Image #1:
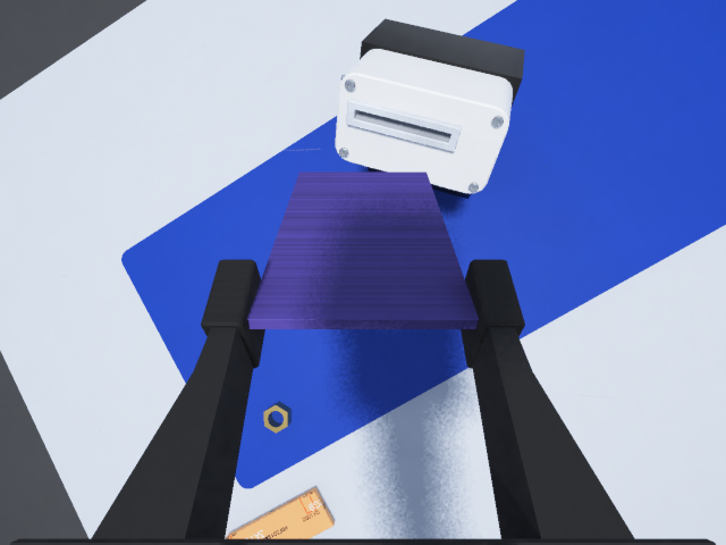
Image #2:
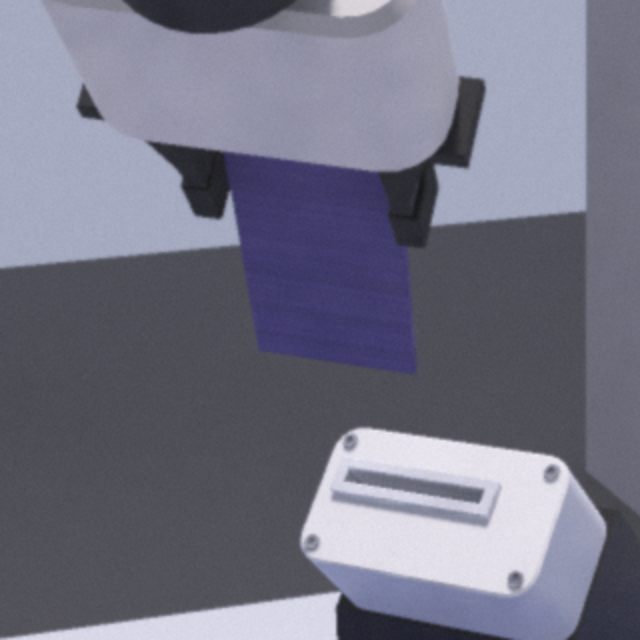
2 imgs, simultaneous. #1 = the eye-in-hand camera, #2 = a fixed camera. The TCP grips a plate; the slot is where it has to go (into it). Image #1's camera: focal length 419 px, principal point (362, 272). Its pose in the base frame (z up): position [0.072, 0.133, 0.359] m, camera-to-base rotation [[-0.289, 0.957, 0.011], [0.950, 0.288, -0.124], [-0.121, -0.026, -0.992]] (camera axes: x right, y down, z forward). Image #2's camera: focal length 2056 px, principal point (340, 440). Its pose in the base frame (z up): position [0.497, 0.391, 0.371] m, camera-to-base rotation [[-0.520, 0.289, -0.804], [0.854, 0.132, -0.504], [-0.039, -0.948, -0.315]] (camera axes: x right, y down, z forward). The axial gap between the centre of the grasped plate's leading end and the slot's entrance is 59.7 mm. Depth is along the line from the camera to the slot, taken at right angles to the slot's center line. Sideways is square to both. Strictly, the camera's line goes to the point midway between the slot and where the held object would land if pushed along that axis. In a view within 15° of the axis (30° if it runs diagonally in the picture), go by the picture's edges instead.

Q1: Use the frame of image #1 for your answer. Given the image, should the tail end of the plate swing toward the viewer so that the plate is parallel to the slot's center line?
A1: no

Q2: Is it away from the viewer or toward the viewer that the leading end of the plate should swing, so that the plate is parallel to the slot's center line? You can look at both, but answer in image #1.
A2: toward

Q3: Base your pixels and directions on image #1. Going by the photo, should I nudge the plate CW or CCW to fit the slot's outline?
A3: Nudge it 9° CW.

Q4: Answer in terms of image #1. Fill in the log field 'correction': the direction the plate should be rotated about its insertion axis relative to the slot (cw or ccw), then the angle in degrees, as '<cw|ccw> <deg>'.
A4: cw 9

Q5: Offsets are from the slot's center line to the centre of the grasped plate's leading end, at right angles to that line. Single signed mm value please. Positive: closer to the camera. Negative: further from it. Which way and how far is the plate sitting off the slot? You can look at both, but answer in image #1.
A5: 8

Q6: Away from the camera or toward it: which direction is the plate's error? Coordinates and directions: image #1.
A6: Toward the camera.
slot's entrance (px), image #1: (401, 126)
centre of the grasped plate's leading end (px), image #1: (363, 175)
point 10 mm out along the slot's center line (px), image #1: (396, 136)
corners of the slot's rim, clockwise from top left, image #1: (354, 110), (451, 134), (448, 143), (353, 119)
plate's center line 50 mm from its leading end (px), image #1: (363, 248)
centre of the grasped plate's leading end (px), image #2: (337, 359)
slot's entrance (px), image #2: (412, 485)
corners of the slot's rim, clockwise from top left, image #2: (348, 467), (484, 489), (479, 503), (343, 480)
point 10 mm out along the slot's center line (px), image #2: (399, 470)
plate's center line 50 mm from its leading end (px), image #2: (321, 237)
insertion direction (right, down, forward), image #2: [0.40, 0.46, 0.80]
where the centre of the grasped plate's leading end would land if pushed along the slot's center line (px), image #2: (418, 458)
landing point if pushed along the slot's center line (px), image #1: (402, 107)
